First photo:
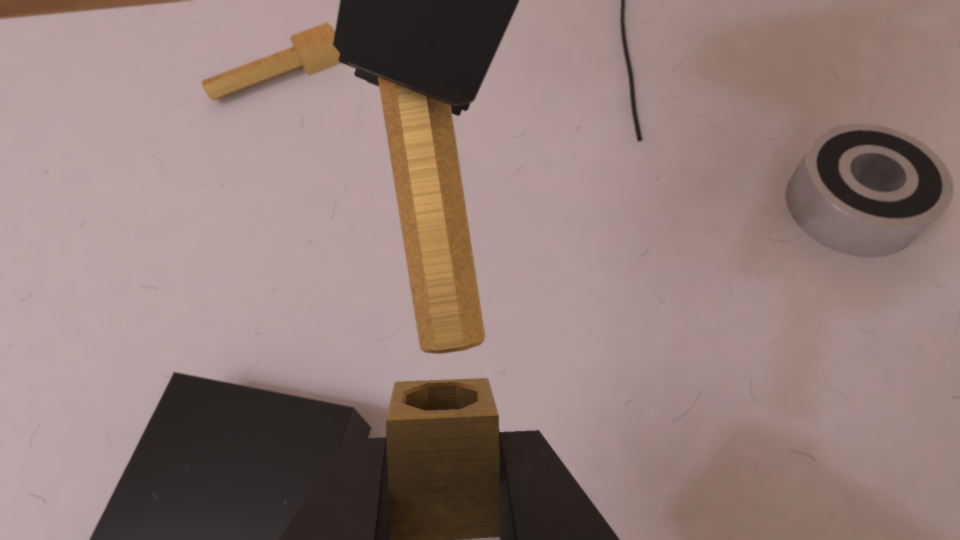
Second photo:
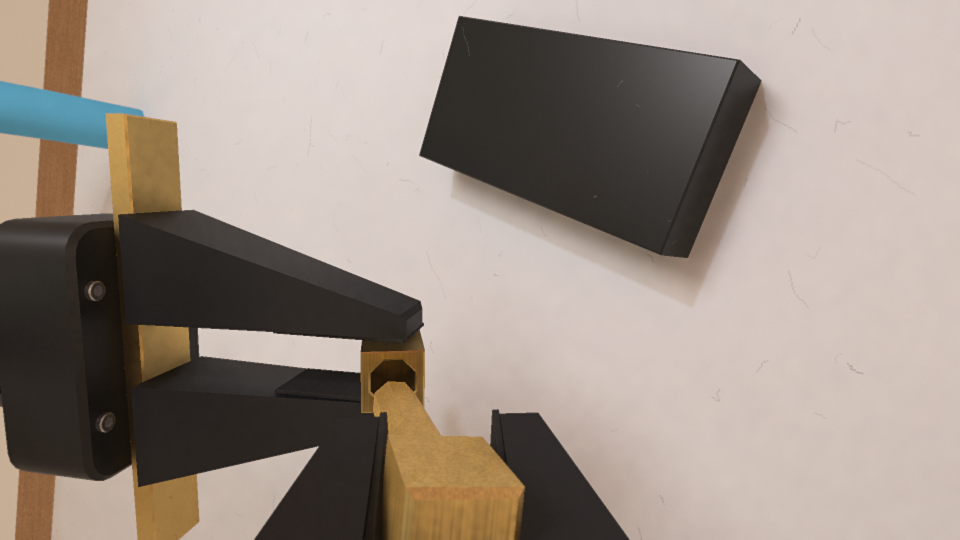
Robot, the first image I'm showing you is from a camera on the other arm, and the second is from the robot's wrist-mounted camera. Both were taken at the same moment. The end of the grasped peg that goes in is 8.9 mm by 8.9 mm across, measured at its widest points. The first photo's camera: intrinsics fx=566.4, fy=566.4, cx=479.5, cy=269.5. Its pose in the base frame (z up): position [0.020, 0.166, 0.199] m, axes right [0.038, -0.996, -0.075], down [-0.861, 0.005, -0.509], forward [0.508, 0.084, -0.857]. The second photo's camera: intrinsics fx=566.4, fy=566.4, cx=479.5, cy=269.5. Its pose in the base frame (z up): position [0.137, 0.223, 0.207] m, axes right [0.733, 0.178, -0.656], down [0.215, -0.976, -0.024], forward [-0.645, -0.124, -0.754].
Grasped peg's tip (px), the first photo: (453, 346)
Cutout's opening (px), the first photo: (442, 395)
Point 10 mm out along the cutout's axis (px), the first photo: (440, 325)
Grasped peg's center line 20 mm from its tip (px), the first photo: (432, 204)
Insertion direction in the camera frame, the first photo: [0.02, 0.99, 0.13]
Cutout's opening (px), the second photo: (393, 382)
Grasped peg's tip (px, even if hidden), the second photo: (394, 401)
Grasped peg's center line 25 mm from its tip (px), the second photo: (410, 437)
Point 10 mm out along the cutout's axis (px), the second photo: (394, 398)
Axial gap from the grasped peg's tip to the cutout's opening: 6.9 mm
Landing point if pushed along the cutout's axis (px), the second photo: (393, 389)
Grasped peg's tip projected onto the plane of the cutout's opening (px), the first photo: (455, 394)
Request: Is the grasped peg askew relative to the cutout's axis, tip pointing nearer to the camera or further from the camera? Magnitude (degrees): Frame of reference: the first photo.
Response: Nearer, 5°
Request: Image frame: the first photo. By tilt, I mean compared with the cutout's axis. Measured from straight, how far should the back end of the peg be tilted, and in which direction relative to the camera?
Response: 5°, toward the camera
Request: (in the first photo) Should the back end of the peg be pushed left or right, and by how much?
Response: Right, 7°
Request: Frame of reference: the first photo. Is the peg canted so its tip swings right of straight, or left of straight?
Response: Right
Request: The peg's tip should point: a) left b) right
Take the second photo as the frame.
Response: b
